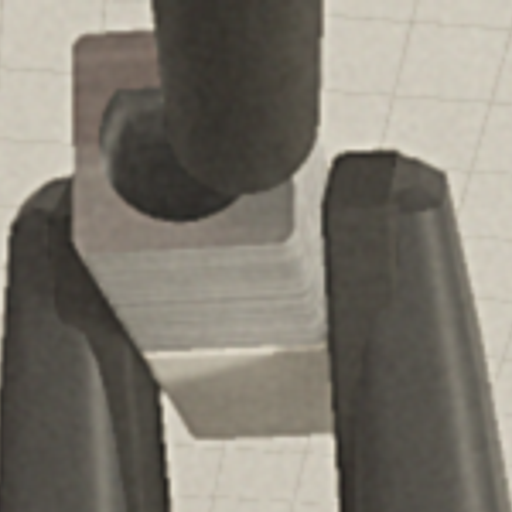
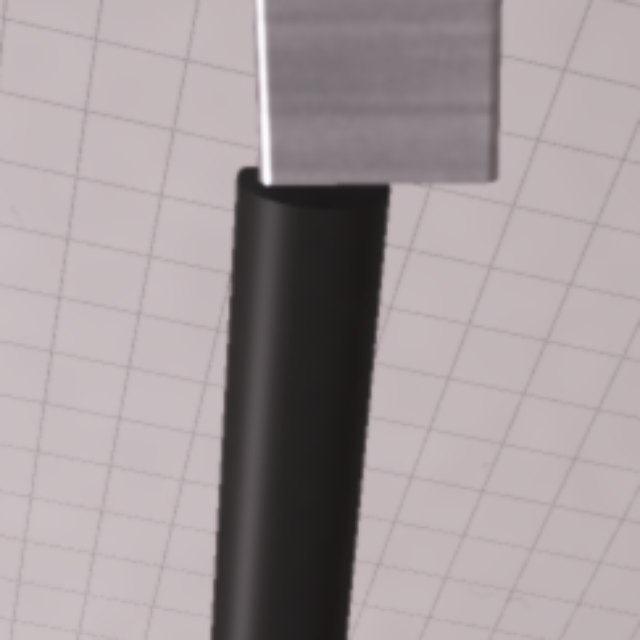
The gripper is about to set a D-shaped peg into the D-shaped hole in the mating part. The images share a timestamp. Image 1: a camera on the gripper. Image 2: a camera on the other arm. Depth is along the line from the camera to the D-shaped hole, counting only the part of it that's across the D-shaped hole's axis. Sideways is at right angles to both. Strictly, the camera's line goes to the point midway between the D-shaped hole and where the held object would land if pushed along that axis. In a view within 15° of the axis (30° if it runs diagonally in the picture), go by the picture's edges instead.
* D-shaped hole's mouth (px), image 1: [182, 137]
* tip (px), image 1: [243, 118]
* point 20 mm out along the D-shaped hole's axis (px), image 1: [133, 19]
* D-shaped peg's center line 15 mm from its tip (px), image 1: [238, 28]
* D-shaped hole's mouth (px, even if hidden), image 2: [380, 146]
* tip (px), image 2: [313, 182]
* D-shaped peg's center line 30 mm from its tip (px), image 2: [282, 597]
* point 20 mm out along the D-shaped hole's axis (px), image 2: [383, 440]
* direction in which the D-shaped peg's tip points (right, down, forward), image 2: [0.09, -0.84, -0.54]
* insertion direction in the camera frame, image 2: [-0.01, -0.84, -0.54]
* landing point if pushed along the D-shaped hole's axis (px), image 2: [312, 145]
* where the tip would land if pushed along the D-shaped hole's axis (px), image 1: [247, 130]
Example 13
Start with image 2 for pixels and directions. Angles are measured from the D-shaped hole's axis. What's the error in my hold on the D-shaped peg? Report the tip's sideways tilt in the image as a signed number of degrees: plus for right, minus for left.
5.8°
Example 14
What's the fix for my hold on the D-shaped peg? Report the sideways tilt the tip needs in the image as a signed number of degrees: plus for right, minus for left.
-5.8°
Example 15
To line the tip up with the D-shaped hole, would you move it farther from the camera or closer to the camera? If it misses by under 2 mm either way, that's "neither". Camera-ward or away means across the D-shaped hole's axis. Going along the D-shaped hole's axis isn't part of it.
neither
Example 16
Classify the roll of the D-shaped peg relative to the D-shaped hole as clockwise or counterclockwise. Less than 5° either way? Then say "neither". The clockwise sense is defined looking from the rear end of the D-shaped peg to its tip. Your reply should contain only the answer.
clockwise
